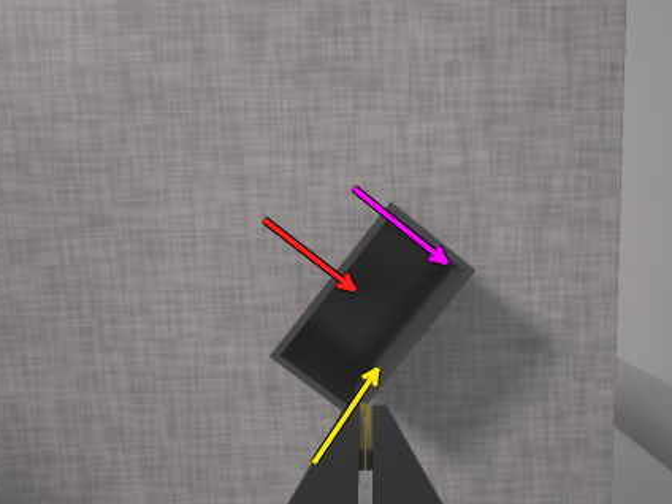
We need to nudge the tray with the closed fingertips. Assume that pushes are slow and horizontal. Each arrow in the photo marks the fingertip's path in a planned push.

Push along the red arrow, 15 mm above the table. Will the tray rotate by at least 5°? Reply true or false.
false
